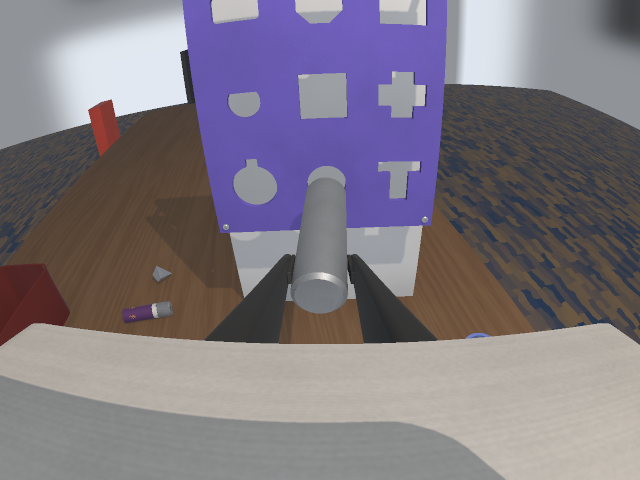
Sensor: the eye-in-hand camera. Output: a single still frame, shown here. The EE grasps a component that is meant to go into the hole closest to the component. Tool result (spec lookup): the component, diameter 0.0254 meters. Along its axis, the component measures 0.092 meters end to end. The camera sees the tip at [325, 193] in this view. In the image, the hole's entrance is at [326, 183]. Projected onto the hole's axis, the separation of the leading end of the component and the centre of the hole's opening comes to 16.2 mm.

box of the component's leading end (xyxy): [309, 178, 342, 207]
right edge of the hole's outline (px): [346, 183]
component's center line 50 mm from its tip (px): [322, 239]
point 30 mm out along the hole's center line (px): [327, 204]
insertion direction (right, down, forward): [0.00, -0.56, 0.83]
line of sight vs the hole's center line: 25 degrees
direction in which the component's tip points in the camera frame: [0.04, -0.59, 0.81]
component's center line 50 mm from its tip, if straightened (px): [327, 237]
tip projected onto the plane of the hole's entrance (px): [325, 183]
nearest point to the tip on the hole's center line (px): [327, 194]

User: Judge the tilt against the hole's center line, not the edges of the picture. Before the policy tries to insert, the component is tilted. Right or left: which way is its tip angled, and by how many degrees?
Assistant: Right, 3 degrees

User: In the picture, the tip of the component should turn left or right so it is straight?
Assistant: left

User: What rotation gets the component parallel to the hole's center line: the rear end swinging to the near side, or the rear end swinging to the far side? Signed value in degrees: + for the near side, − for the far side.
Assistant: 2

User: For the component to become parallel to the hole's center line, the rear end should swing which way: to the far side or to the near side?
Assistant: near side

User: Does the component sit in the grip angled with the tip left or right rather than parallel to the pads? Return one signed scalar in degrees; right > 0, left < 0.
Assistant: 3

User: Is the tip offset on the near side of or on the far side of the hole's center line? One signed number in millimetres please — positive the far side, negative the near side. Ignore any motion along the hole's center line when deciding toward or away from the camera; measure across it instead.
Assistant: -0.6
